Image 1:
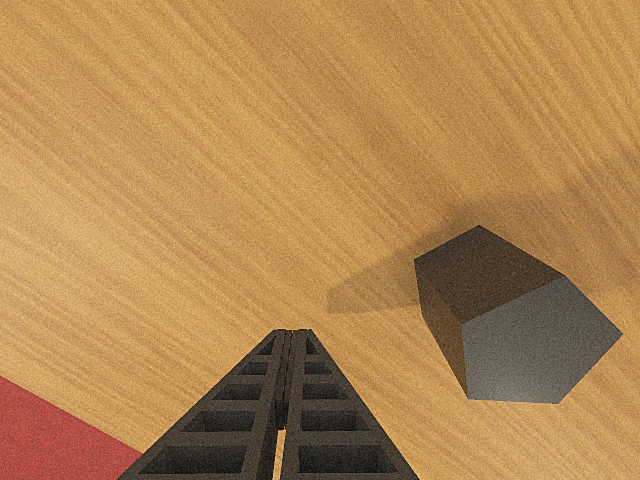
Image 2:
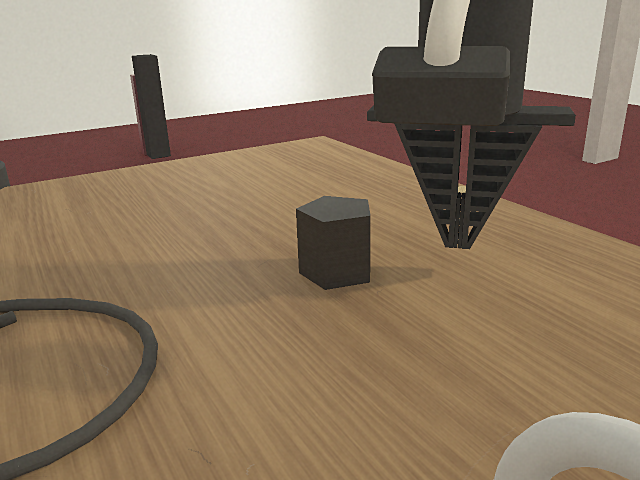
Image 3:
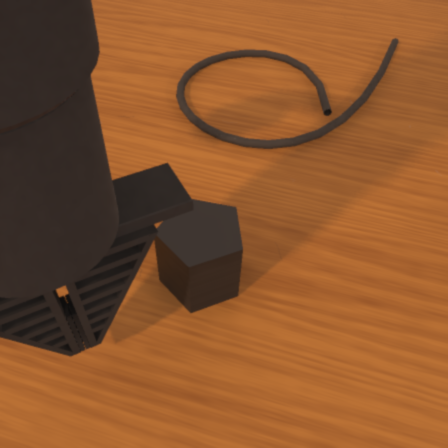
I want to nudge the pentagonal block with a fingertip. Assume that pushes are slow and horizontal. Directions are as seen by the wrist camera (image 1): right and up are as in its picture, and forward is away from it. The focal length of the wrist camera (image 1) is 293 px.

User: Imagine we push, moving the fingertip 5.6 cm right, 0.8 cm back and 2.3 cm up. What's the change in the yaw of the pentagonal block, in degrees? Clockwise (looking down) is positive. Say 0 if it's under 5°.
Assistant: 16

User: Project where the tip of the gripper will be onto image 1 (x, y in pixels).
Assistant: [450, 285]

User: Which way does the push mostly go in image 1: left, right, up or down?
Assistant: right

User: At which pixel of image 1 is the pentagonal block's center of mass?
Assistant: [492, 308]

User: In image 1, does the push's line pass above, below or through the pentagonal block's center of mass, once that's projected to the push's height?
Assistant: Above it
